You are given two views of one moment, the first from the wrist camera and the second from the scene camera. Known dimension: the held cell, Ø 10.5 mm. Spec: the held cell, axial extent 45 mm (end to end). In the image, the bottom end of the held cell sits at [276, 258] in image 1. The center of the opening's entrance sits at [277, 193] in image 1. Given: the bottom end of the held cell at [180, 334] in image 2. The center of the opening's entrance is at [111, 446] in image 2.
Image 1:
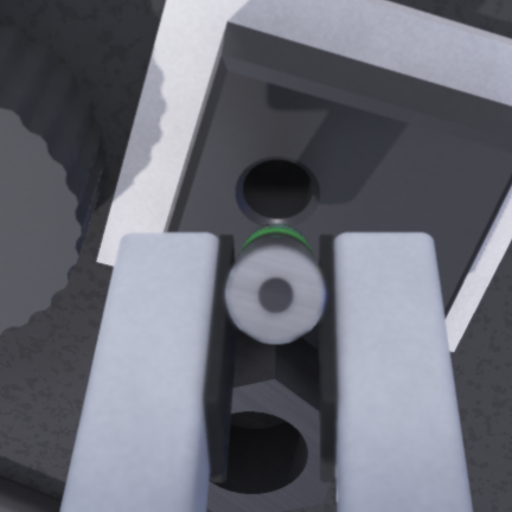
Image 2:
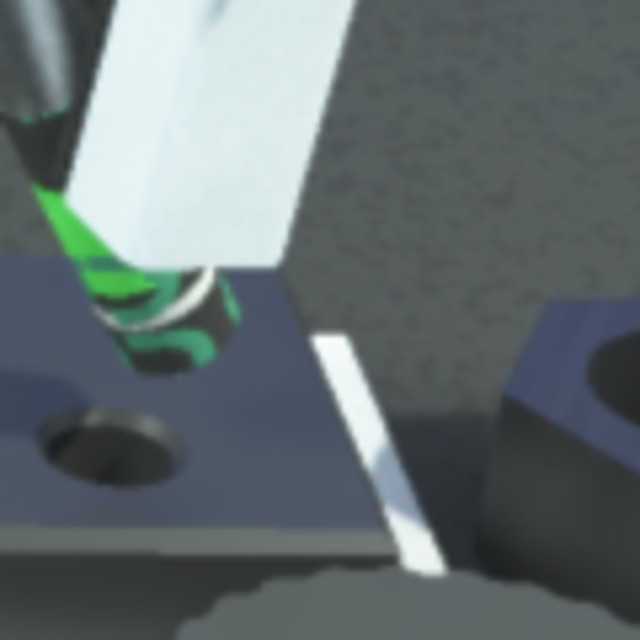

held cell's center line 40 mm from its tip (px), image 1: [275, 289]
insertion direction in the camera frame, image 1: [-0.01, -0.50, 0.86]
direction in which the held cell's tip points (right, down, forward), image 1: [-0.03, 0.00, 1.00]
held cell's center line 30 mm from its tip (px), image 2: [51, 77]
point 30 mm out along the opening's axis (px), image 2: [156, 130]
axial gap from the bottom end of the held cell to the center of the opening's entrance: 10.1 mm
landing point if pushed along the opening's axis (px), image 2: [164, 438]
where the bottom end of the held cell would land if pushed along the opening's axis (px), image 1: [277, 221]

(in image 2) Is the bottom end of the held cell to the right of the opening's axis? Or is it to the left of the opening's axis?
right

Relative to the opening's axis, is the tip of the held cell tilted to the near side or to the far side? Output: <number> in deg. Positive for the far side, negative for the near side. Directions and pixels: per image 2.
16

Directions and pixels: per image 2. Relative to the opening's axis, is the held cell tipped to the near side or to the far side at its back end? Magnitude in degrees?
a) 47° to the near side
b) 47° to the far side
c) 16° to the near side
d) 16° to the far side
c

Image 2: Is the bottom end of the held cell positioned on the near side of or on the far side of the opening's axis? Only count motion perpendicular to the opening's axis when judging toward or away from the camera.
far side

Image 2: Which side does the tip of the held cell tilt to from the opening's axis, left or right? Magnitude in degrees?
right, 26°

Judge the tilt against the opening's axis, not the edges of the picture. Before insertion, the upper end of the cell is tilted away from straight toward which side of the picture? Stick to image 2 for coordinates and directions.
Left

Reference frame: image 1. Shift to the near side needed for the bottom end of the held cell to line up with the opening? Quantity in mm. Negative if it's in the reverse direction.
5.1
